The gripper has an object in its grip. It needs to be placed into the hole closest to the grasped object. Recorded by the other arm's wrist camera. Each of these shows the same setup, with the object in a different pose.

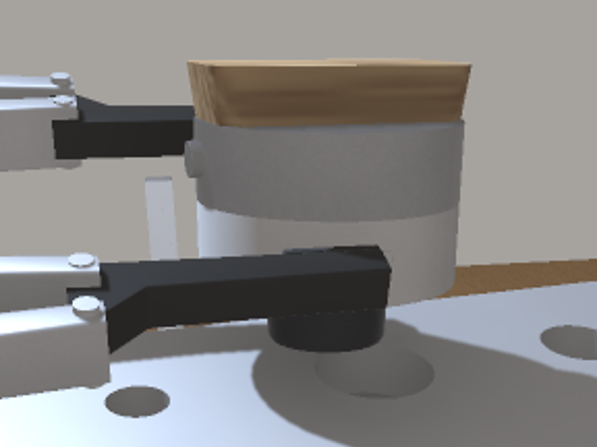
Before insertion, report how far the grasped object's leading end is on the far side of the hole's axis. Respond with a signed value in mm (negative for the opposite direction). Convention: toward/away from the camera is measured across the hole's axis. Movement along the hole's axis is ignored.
+1.2

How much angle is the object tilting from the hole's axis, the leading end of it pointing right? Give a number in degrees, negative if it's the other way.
+2.3

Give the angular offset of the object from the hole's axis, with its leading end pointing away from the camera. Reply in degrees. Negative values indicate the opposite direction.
-8.8

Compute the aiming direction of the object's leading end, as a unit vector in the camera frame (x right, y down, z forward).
[-0.01, 0.91, 0.42]

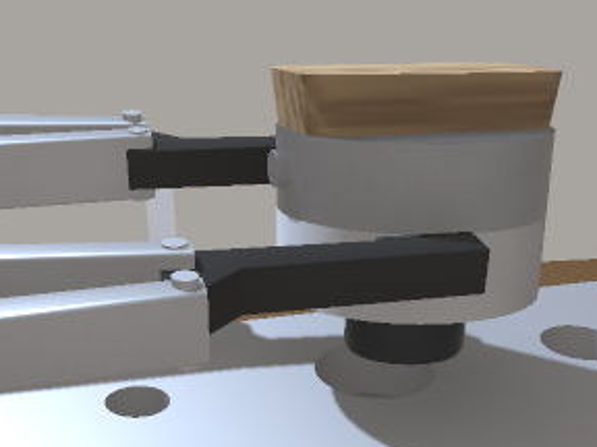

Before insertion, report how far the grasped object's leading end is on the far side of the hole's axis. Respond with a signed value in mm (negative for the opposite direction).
-3.0

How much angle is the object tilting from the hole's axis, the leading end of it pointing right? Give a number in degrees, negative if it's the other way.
+2.6

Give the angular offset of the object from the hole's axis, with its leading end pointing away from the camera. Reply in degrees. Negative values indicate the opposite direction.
-7.7

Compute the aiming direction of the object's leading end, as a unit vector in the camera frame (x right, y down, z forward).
[-0.01, 0.90, 0.43]

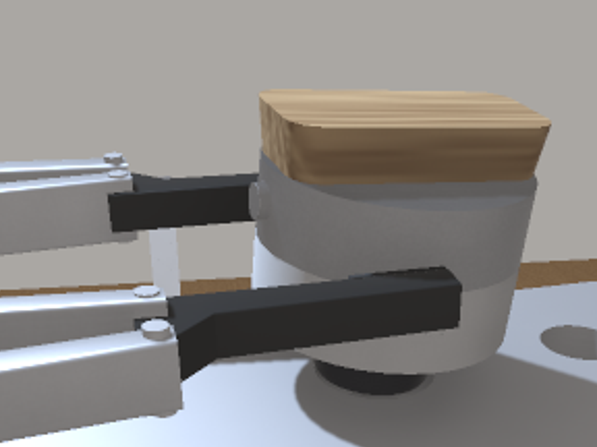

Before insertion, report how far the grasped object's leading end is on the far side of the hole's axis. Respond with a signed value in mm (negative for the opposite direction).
-2.2

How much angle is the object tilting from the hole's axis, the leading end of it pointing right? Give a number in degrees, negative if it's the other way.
-3.1

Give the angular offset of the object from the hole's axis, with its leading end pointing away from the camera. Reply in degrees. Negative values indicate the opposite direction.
0.0

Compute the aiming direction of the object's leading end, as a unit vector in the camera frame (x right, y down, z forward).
[-0.10, 0.83, 0.55]

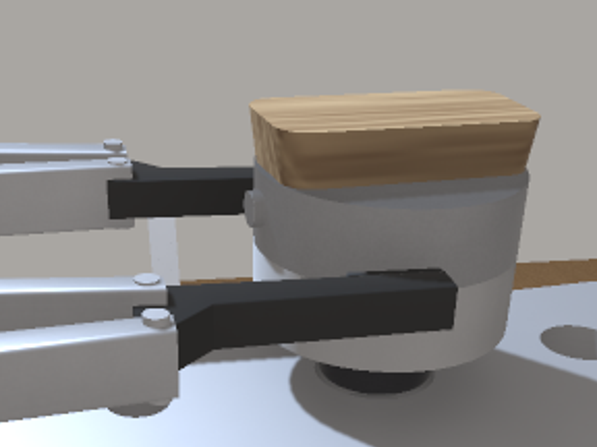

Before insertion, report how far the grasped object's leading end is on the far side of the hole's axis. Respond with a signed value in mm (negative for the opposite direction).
0.0

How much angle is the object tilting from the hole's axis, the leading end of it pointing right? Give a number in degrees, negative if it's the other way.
0.0

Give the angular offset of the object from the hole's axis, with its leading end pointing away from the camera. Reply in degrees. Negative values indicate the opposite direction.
0.0

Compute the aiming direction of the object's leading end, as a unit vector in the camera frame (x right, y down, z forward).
[-0.04, 0.83, 0.55]
